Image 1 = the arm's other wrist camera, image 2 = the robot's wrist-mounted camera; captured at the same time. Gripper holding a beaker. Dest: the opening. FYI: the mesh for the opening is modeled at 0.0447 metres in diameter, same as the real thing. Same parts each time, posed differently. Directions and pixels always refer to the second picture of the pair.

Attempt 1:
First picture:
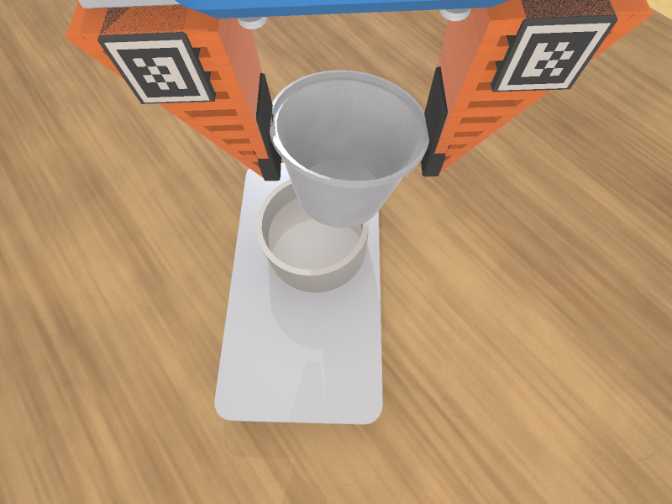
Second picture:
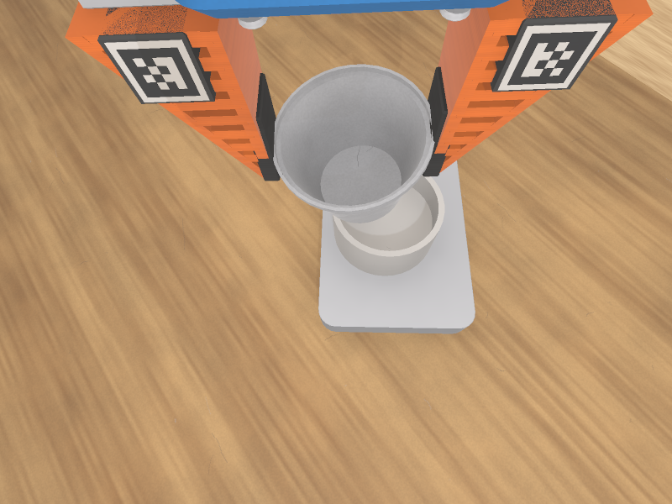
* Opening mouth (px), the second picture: (387, 204)
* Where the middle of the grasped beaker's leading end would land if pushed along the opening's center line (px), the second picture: (359, 209)
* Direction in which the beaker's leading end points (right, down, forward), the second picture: [0.15, 0.26, 0.96]
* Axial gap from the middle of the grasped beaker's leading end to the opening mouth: 21.0 mm

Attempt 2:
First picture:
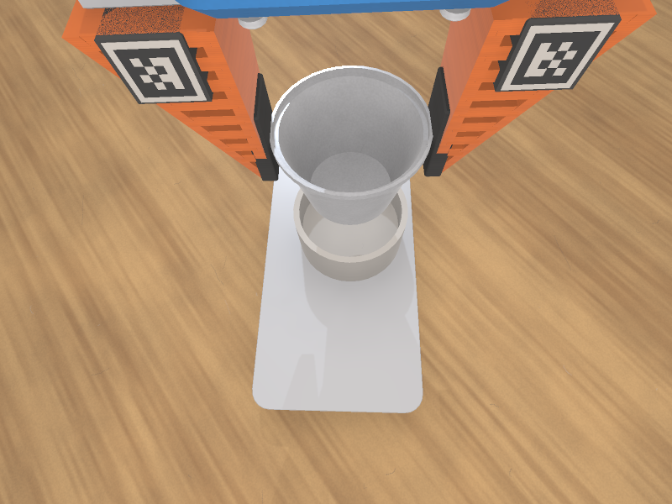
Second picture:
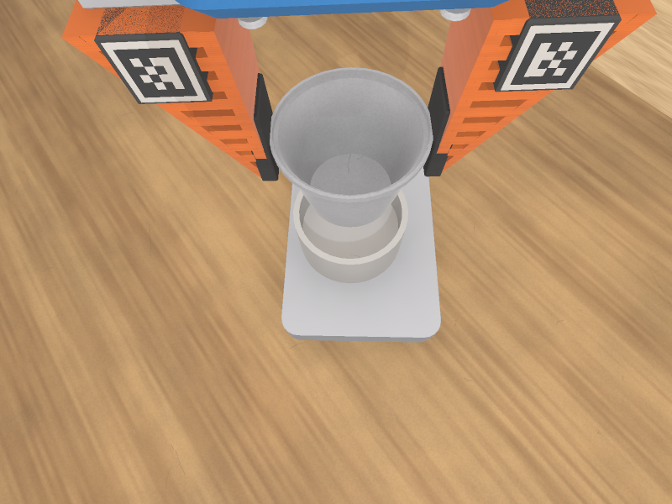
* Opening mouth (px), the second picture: (350, 210)
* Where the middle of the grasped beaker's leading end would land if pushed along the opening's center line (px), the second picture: (350, 210)
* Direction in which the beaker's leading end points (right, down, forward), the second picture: [0.04, 0.38, 0.92]
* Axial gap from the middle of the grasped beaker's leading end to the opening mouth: 18.0 mm

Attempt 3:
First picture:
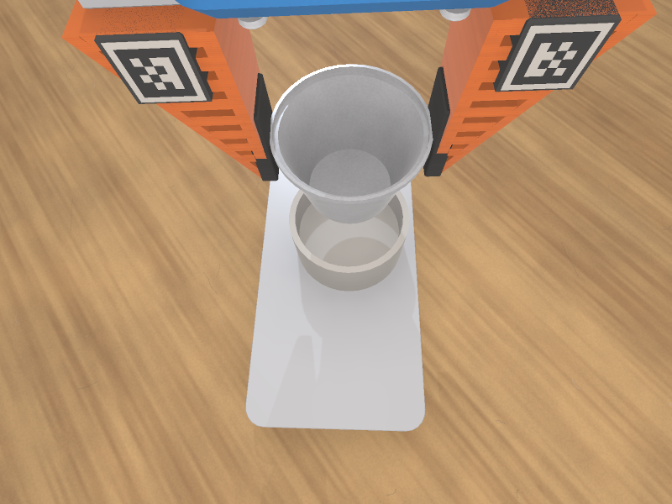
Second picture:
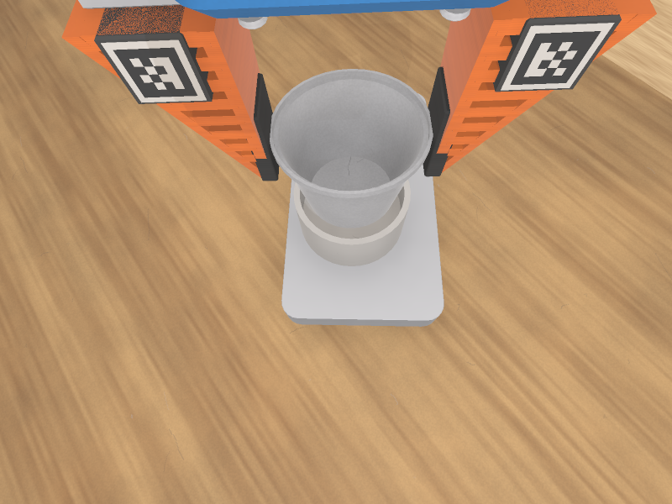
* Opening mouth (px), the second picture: (351, 191)
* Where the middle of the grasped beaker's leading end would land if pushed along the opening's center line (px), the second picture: (350, 206)
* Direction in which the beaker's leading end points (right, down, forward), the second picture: [0.04, 0.43, 0.90]
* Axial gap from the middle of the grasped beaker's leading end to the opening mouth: 12.3 mm
